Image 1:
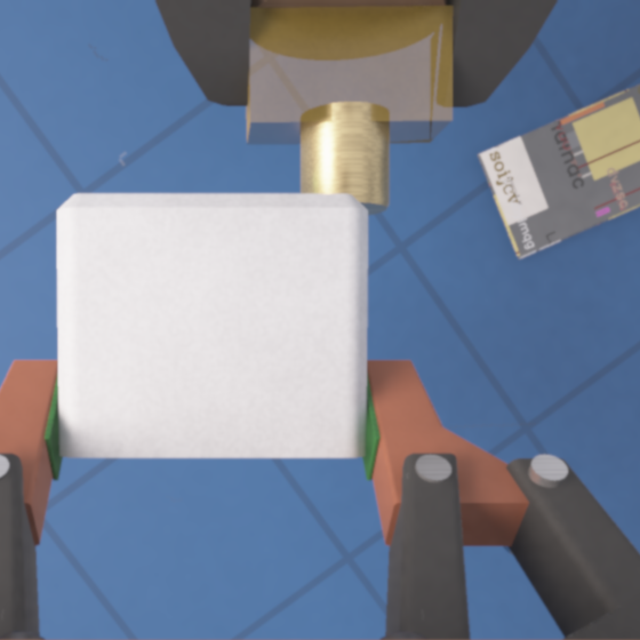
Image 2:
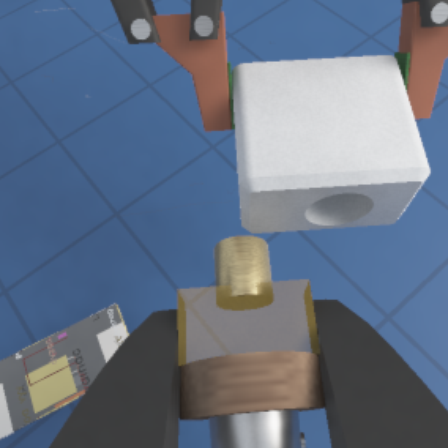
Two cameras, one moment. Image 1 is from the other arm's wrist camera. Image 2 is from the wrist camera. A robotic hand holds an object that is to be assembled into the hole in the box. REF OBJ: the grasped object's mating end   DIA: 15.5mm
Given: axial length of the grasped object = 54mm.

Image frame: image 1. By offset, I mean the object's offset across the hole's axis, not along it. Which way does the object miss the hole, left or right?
right
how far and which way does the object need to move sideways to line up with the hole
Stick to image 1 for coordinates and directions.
24.9 mm left
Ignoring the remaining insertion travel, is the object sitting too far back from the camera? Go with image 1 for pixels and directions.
Yes.
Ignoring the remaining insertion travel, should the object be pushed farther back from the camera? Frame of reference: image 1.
No.
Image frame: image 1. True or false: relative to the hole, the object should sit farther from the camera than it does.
False
